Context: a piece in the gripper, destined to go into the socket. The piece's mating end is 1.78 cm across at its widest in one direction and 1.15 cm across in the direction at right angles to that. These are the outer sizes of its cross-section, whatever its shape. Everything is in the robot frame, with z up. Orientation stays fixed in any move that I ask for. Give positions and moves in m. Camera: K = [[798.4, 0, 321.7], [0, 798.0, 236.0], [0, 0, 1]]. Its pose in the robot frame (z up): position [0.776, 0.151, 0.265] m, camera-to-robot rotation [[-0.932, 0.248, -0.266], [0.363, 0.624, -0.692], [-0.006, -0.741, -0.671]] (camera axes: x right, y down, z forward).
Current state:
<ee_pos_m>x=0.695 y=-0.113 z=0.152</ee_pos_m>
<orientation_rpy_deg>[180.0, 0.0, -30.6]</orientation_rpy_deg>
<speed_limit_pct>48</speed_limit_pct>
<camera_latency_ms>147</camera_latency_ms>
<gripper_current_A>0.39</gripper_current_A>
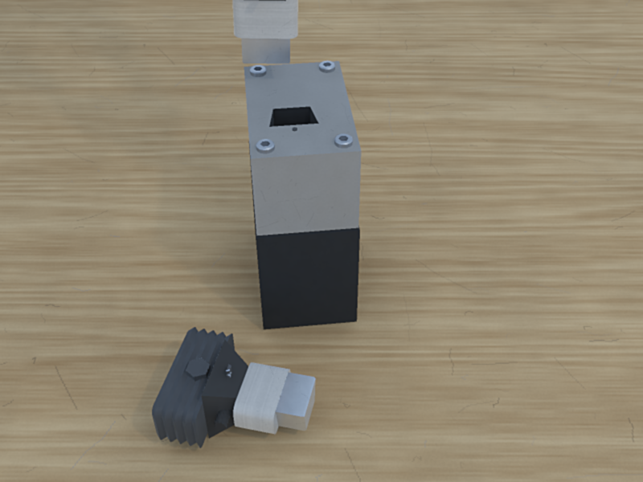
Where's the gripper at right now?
x=0.695 y=-0.113 z=0.152
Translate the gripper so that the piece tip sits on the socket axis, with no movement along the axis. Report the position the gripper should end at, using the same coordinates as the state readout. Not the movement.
x=0.694 y=-0.087 z=0.152
